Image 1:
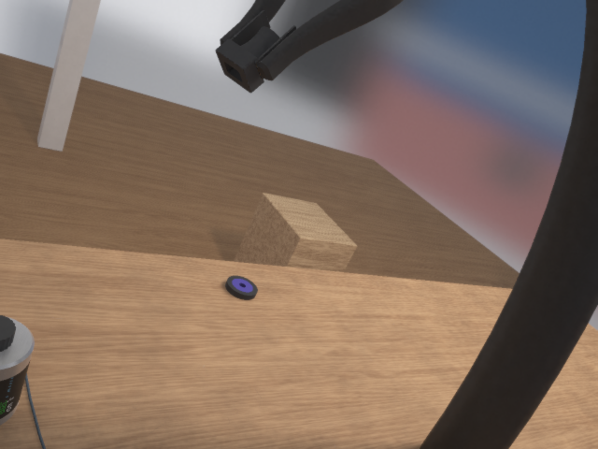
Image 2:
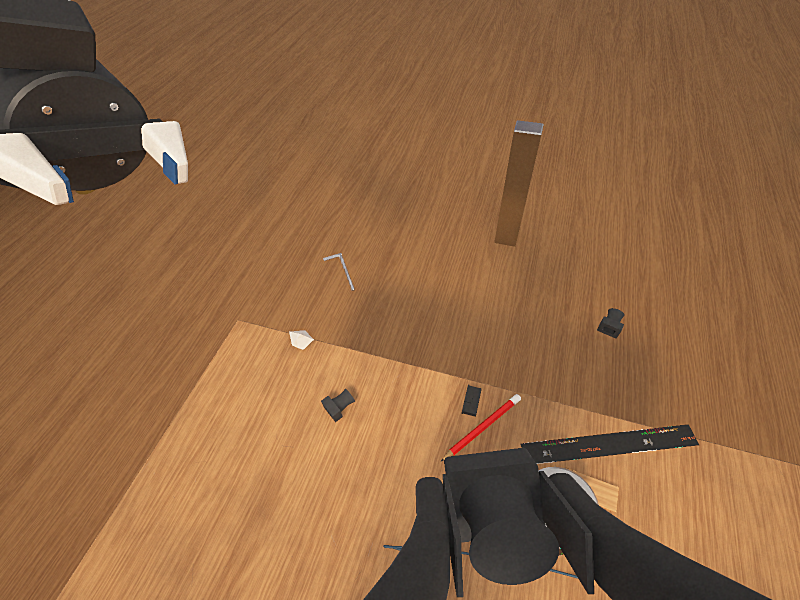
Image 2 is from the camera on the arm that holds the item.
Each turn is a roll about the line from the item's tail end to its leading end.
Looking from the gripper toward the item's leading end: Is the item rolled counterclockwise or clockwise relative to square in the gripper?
Counterclockwise
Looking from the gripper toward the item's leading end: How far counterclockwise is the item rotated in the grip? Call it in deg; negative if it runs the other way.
5
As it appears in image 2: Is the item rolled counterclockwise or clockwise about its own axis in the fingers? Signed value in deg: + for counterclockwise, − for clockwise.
5
